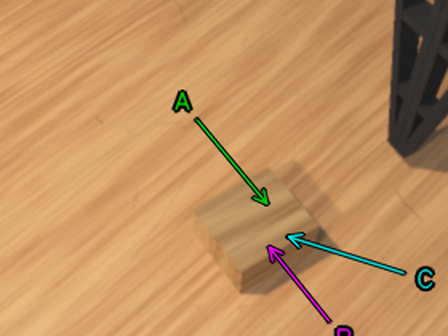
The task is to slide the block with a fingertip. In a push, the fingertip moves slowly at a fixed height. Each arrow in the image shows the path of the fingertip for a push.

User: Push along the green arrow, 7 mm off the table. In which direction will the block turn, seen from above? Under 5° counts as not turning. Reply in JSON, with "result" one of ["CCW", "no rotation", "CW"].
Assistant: {"result": "CW"}
